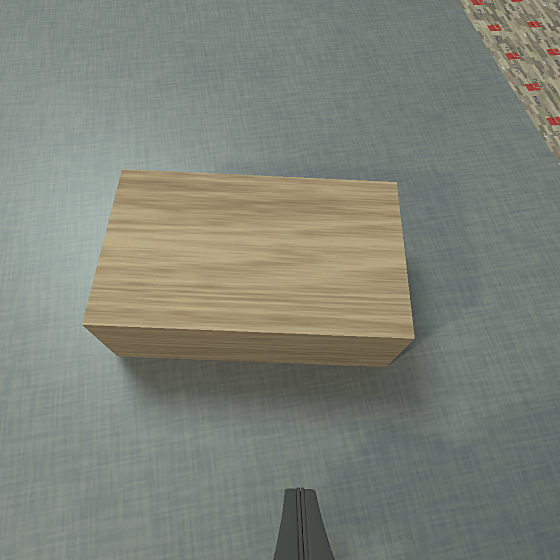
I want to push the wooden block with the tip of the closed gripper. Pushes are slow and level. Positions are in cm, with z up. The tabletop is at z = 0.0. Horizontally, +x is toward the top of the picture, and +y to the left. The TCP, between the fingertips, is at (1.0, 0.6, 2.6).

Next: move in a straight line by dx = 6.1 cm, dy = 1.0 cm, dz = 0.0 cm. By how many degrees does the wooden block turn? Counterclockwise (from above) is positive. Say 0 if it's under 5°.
0

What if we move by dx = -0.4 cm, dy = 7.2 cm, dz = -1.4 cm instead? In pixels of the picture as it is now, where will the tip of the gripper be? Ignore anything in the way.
(60, 509)

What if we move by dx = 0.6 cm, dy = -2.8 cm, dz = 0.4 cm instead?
(396, 470)

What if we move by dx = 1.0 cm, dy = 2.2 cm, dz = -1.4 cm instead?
(227, 458)

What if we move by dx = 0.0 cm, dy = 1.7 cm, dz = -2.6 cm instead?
(243, 494)

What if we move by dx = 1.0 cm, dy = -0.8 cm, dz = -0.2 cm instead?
(326, 457)

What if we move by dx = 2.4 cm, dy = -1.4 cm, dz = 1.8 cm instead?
(352, 399)
